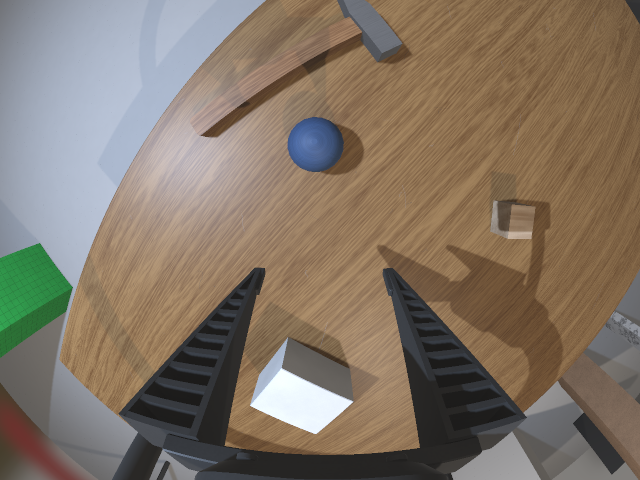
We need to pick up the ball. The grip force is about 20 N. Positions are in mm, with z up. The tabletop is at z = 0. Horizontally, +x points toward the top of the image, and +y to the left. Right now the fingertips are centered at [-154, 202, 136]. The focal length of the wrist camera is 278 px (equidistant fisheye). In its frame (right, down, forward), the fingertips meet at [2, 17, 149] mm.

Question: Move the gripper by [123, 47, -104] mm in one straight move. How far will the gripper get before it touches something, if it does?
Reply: All the way

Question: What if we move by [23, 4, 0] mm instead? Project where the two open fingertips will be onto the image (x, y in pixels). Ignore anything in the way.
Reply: [256, 228] and [378, 229]

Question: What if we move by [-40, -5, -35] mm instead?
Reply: [285, 306] and [375, 307]

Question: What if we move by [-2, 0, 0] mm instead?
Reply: [265, 274] and [382, 275]

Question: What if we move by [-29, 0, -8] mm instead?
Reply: [271, 310] and [376, 311]

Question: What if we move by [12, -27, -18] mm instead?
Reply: [315, 241] and [420, 242]

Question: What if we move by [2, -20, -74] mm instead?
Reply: [308, 236] and [388, 236]

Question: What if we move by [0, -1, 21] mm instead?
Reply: [258, 285] and [392, 286]

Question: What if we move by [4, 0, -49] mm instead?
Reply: [279, 241] and [369, 241]
